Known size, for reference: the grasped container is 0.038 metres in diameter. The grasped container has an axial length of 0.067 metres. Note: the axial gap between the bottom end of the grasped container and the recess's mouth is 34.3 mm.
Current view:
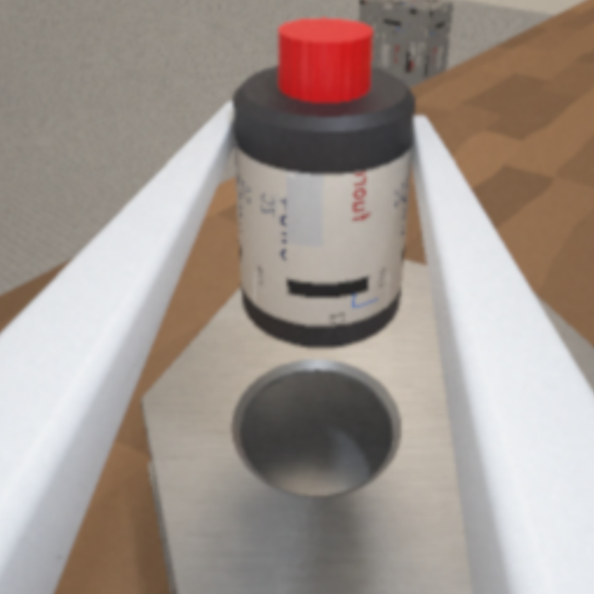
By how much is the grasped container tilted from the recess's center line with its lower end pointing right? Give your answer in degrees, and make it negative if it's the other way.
0.6
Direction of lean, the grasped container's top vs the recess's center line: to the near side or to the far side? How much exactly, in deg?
0.0°
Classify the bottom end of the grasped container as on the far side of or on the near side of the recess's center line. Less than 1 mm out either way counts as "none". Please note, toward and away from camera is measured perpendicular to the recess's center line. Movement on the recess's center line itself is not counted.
Far side
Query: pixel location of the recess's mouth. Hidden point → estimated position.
(317, 420)
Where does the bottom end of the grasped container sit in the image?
(321, 299)
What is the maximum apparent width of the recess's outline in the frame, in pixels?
154 px
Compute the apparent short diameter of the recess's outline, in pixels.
125 px
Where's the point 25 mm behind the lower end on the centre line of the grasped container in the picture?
(322, 209)
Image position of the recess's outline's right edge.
(393, 422)
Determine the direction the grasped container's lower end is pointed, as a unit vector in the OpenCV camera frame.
[-0.02, 0.92, 0.40]
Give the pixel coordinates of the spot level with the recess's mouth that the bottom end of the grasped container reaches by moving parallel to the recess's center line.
(318, 405)
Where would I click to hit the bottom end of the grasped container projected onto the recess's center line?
(320, 312)
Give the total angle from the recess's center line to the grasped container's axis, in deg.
0.6°
